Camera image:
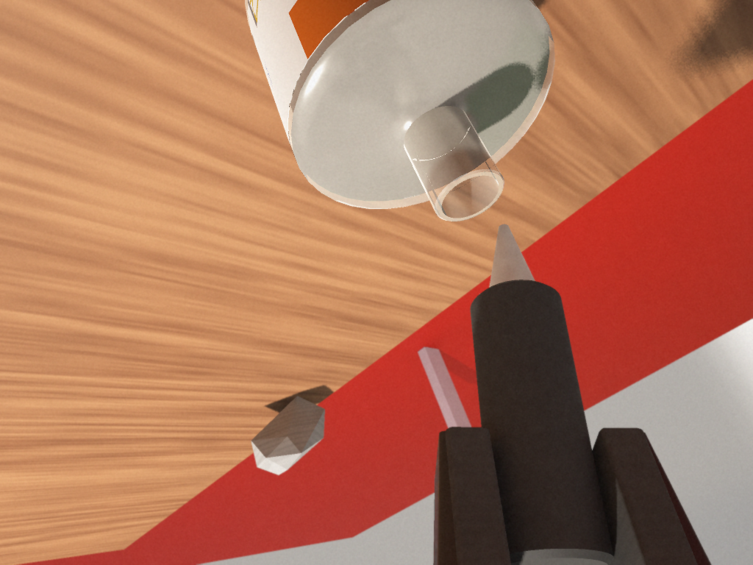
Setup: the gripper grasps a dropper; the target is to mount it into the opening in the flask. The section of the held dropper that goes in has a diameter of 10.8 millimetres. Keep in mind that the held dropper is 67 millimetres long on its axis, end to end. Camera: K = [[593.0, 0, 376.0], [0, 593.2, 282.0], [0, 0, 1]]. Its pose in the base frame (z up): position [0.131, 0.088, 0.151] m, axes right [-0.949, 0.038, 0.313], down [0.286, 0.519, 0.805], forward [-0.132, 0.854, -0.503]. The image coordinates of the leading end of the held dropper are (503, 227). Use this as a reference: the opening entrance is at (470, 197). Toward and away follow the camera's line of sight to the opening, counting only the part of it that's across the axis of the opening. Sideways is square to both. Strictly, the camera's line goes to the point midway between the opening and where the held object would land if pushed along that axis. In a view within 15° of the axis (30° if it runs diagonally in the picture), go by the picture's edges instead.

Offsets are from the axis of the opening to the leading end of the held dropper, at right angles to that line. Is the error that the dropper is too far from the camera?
Yes
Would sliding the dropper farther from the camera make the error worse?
Yes
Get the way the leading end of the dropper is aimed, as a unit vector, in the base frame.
[-0.32, 0.07, -0.95]
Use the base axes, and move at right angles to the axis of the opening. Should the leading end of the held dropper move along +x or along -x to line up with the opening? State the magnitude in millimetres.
5 mm +x
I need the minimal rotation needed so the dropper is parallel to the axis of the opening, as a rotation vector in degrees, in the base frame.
[-4, -19, 0]
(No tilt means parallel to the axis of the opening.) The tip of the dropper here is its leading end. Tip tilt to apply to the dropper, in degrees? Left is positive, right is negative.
+16°
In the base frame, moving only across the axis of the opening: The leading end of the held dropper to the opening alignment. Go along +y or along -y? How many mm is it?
3 mm -y
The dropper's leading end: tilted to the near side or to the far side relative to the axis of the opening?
far side
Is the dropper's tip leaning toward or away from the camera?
It's leaning away from the camera.
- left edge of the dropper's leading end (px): (498, 228)
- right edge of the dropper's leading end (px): (508, 225)
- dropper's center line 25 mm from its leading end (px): (518, 327)
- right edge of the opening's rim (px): (497, 182)
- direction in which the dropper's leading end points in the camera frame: [0.01, -0.82, 0.57]
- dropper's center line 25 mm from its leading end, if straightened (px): (557, 325)
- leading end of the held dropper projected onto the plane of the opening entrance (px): (488, 200)
